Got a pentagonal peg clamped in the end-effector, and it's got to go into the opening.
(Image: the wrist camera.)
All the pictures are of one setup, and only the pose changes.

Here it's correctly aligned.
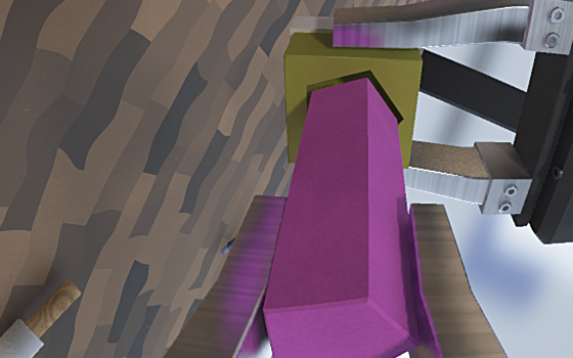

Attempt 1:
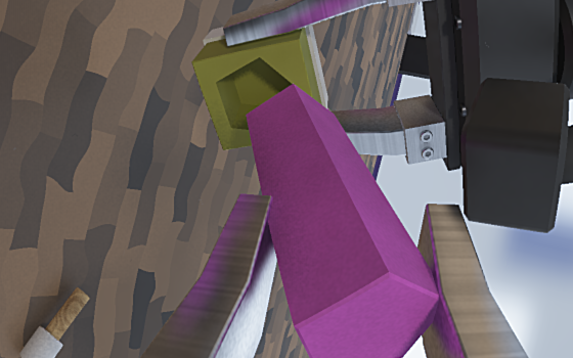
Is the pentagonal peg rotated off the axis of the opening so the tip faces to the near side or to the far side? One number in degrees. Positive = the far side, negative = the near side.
7.4

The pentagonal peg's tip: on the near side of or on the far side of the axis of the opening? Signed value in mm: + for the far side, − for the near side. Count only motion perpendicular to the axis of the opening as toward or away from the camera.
-7.3

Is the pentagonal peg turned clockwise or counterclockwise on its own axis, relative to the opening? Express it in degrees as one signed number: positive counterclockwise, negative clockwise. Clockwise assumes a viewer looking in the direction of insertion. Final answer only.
0.0

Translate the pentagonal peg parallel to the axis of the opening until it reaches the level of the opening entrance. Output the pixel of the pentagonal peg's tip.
(296, 91)

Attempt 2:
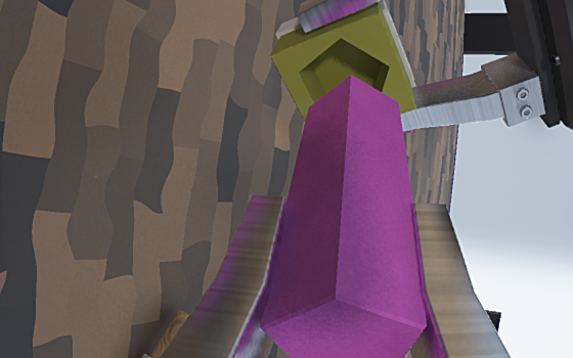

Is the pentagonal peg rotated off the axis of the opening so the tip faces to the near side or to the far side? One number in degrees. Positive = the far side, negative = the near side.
0.0

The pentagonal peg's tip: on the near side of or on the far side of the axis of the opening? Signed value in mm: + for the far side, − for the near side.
1.3

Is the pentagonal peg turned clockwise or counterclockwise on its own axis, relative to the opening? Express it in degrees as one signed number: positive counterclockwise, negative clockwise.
-0.2

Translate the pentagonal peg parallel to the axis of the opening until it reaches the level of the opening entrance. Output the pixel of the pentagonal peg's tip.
(355, 86)

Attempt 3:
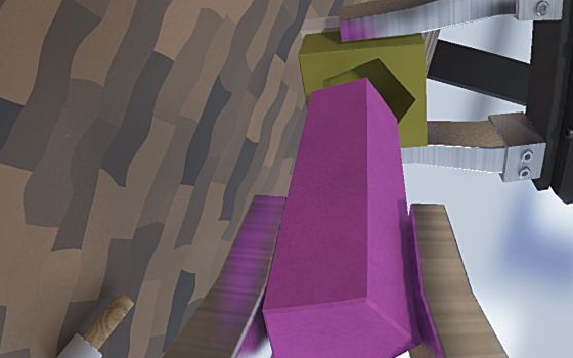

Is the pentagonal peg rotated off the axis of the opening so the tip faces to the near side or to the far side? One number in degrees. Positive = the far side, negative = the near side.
0.0

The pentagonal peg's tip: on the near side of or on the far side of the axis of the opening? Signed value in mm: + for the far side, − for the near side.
-1.6

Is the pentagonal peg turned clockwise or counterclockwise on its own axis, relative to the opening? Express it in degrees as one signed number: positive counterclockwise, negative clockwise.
-7.4

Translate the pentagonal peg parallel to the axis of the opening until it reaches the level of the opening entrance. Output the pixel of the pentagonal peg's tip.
(351, 99)

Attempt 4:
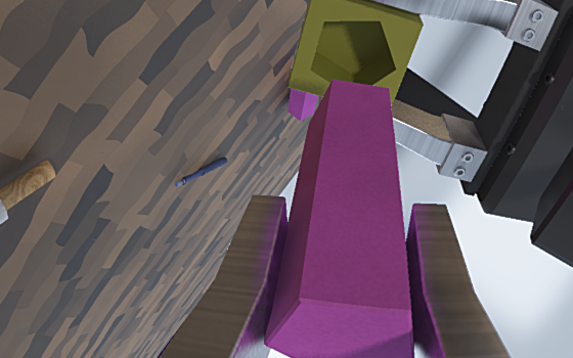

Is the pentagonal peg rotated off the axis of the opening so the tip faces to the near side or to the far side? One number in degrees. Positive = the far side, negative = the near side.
0.0

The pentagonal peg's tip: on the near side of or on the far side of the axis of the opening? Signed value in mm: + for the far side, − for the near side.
7.9

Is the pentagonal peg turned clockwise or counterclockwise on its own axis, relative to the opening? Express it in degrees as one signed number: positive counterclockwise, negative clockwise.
-10.1

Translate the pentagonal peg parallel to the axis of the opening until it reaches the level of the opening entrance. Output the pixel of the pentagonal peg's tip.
(356, 76)

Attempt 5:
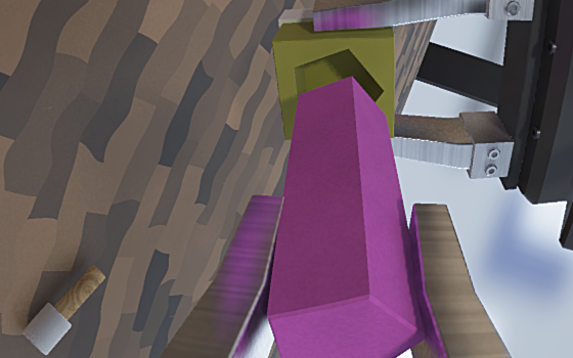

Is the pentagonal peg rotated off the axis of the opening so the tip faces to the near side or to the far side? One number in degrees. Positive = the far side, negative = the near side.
0.5

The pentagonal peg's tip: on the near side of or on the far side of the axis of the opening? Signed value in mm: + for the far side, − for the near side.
-0.5

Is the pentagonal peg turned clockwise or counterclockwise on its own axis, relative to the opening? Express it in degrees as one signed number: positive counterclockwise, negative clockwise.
-0.5

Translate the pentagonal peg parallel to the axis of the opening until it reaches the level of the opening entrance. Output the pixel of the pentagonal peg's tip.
(341, 91)
